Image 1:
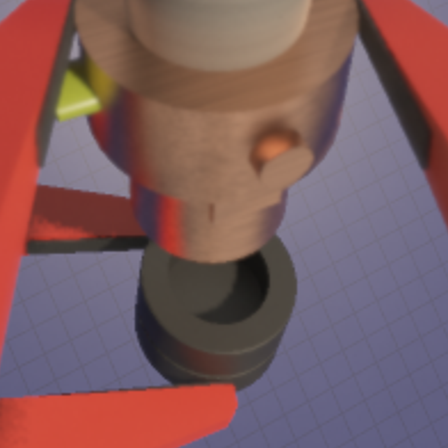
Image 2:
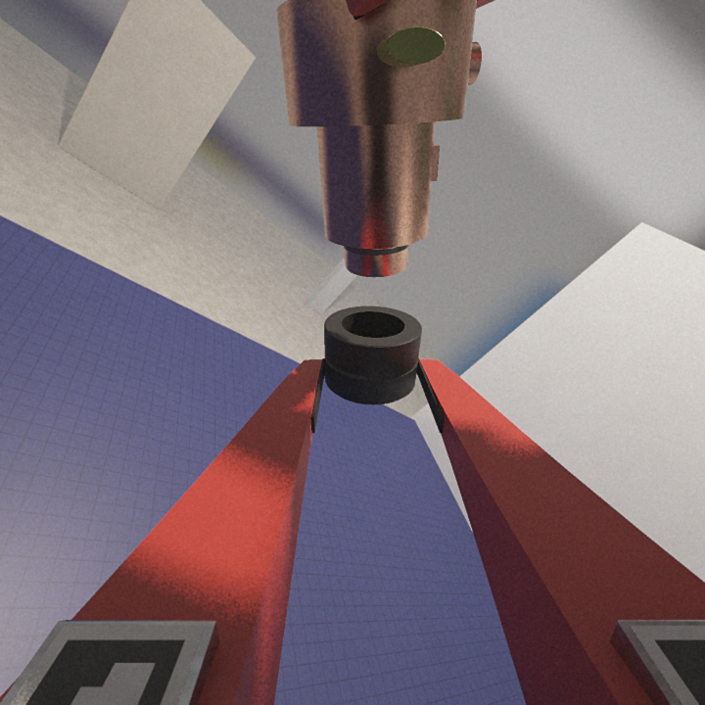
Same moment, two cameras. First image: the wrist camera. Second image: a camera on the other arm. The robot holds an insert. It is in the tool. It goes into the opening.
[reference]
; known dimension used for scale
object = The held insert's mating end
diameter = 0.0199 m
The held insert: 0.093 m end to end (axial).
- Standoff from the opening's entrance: 22 mm
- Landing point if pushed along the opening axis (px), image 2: [372, 329]
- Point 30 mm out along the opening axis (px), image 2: [378, 237]
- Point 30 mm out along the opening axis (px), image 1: [237, 200]
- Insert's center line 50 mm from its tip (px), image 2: [375, 69]

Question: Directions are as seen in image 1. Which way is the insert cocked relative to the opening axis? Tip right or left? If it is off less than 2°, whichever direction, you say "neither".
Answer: Right

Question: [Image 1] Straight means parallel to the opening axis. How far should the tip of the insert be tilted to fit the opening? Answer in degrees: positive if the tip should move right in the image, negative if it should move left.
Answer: -6°
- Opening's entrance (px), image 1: [218, 273]
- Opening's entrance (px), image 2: [373, 323]
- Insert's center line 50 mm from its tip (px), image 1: [213, 51]
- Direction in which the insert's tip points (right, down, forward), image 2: [0.04, 0.84, 0.55]
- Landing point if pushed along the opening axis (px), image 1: [195, 274]

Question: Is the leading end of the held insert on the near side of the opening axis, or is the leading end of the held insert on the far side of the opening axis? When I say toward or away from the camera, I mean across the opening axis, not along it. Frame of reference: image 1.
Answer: Near side

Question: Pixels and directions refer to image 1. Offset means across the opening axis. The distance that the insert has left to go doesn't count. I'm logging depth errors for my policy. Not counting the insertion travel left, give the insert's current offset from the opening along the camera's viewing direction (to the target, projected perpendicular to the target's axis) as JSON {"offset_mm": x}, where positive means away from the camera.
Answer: {"offset_mm": -2}
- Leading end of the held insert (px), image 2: [376, 265]

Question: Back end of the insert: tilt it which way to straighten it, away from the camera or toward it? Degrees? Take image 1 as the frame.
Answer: Toward the camera, 2°
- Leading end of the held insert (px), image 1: [206, 221]
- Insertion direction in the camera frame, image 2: [-0.03, 0.88, 0.48]

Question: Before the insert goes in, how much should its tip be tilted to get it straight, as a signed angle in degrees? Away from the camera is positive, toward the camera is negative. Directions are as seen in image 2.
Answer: -5°
